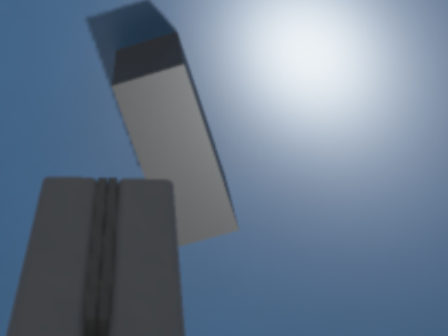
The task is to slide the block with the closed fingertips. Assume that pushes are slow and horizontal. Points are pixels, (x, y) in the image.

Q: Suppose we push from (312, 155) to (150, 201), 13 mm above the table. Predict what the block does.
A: It slides, and turns clockwise by about 55° (seen from above).

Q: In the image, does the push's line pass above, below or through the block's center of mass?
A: Below it

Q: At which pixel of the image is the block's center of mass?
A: (174, 135)

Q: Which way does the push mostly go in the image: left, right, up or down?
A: left
